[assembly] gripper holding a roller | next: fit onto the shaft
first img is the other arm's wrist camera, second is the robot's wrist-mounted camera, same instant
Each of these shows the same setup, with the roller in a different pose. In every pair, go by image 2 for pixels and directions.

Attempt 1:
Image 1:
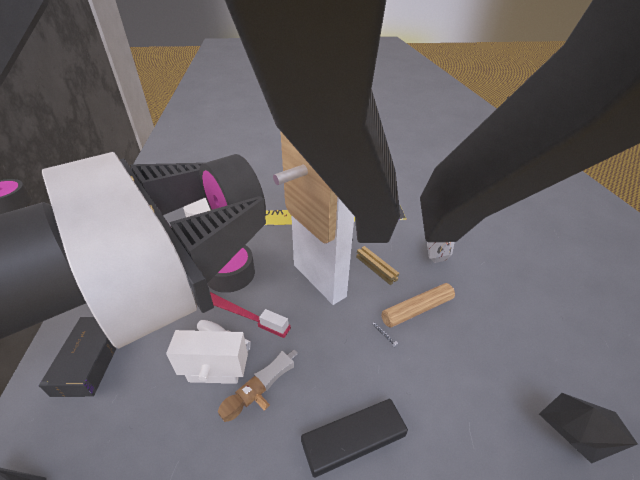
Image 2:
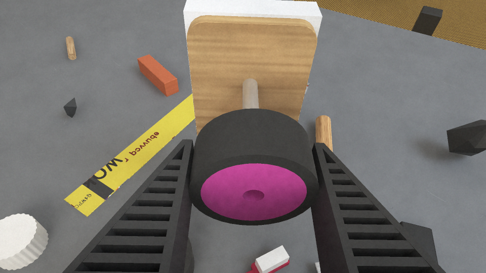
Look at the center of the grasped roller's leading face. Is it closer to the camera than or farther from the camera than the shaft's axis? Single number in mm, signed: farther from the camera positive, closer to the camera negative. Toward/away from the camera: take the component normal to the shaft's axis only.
0.0
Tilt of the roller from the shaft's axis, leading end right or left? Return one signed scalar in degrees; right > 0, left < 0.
0
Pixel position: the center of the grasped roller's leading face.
(252, 149)
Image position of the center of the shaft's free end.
(251, 115)

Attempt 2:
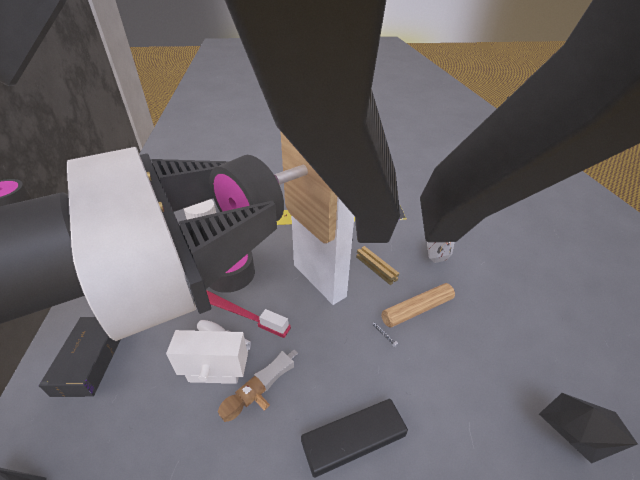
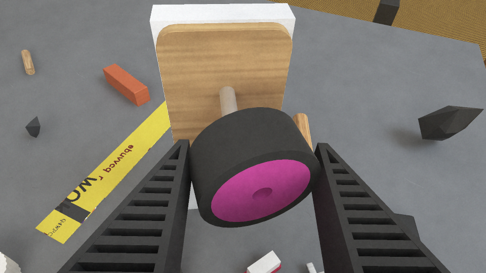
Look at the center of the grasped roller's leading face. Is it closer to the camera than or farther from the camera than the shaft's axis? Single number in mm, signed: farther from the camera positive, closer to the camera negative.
0.8
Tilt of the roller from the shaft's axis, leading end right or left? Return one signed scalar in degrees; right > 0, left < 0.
-11
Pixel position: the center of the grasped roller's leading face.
(243, 149)
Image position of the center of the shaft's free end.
(231, 125)

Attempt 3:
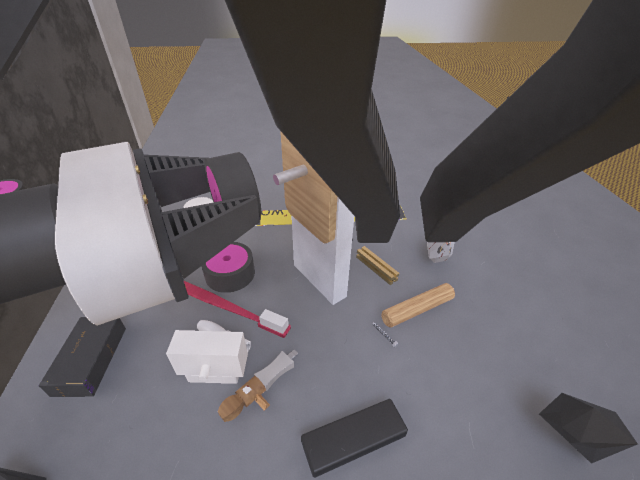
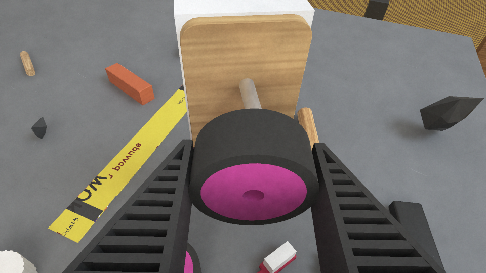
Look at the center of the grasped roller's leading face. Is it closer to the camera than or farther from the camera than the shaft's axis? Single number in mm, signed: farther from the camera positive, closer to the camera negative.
0.6
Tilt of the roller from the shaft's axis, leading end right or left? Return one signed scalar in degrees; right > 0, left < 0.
9
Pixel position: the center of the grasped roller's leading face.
(252, 149)
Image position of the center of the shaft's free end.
(255, 115)

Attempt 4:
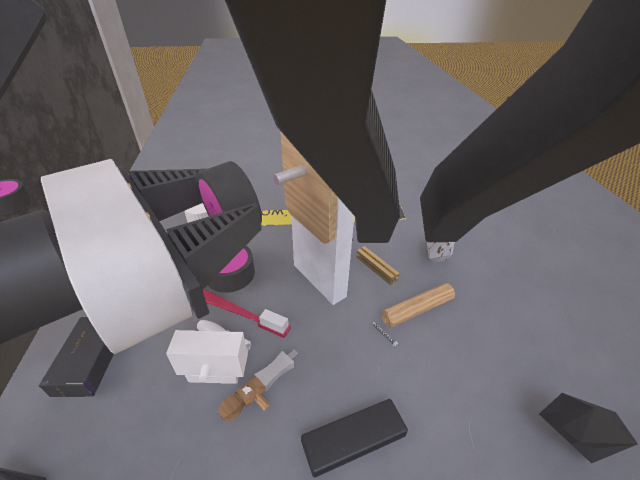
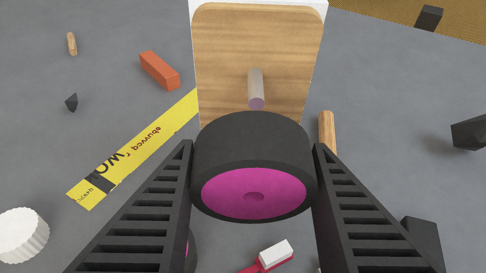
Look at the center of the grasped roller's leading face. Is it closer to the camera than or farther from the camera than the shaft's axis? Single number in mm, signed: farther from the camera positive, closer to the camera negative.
4.4
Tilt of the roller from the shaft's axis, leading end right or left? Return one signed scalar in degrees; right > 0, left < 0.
0
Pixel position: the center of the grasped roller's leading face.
(252, 149)
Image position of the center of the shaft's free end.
(256, 104)

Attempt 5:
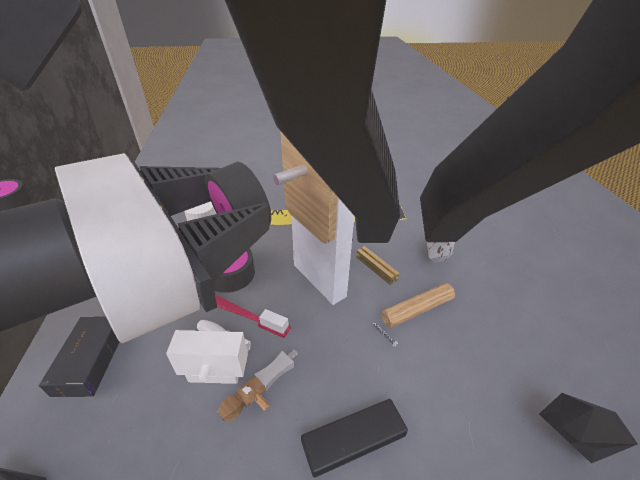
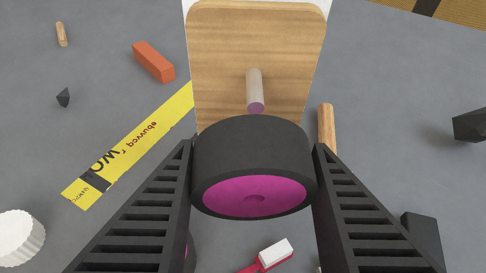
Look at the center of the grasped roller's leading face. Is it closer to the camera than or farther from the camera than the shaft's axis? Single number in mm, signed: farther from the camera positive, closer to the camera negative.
6.1
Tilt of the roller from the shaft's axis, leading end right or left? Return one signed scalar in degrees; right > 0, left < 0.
-1
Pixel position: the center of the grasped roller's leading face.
(250, 149)
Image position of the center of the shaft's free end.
(255, 108)

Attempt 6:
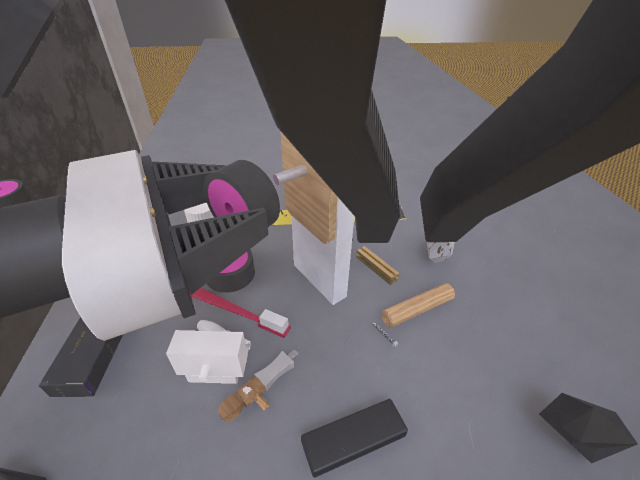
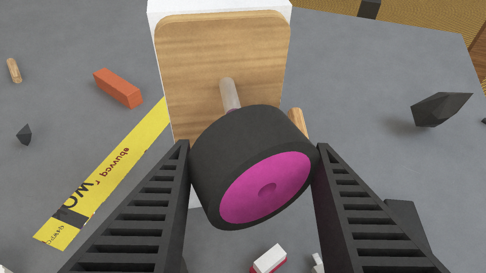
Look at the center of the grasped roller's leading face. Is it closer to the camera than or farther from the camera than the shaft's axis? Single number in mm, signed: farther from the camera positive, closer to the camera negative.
4.3
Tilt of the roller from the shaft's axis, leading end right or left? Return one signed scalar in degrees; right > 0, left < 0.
-16
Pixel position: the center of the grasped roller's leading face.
(240, 150)
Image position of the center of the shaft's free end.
(234, 114)
